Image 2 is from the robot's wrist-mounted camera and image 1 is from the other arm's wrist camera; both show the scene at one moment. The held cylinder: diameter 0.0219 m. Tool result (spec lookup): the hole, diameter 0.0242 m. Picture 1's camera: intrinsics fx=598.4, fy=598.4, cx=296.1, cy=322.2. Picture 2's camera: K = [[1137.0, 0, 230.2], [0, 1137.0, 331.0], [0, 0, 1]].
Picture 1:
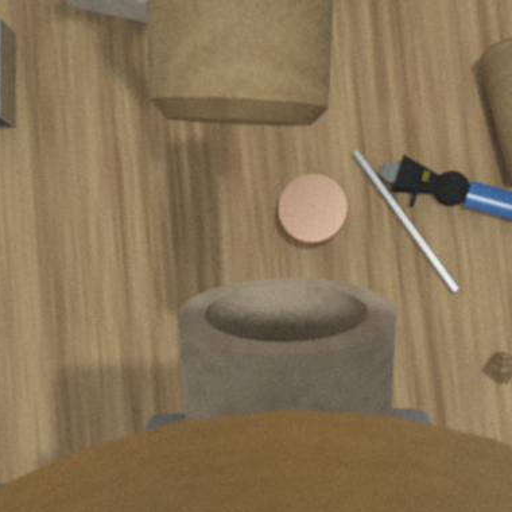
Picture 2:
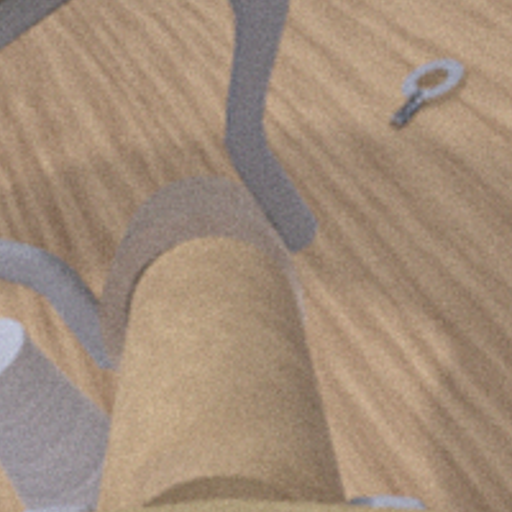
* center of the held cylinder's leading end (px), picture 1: [239, 122]
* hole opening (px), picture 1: [286, 309]
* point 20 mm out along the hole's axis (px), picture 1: [284, 172]
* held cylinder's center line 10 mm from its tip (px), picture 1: [240, 34]
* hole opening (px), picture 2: [202, 317]
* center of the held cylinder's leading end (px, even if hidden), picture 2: [214, 312]
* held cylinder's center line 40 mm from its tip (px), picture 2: [219, 448]
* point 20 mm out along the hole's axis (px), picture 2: [201, 351]
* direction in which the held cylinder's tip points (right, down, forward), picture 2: [-0.03, -0.35, 0.94]
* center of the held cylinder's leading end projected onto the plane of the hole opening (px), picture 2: [213, 272]
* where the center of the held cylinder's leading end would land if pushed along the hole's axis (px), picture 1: [248, 322]
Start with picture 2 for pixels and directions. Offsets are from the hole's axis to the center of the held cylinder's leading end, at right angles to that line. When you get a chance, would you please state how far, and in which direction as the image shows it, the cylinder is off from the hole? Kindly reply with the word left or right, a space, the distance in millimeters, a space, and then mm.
right 1.7 mm
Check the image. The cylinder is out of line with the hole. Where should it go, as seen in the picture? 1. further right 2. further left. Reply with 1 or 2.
2
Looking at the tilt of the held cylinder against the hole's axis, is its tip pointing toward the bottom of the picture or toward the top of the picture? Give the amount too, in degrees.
up, 6 deg
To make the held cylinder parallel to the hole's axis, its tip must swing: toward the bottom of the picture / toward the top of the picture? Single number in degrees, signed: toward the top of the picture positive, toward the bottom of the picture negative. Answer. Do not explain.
-6
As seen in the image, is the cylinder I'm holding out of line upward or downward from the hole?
upward
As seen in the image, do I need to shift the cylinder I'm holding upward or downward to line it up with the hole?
downward
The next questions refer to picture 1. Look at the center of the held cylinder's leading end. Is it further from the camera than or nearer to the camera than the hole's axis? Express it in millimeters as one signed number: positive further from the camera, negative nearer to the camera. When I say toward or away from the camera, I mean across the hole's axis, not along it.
-4.8
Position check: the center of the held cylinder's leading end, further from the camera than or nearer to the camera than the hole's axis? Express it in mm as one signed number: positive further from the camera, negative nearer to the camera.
-4.8
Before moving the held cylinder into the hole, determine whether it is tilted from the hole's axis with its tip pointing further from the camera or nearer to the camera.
nearer
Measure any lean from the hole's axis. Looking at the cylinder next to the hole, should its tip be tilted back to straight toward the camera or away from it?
Its tip should be tilted back away from the camera.
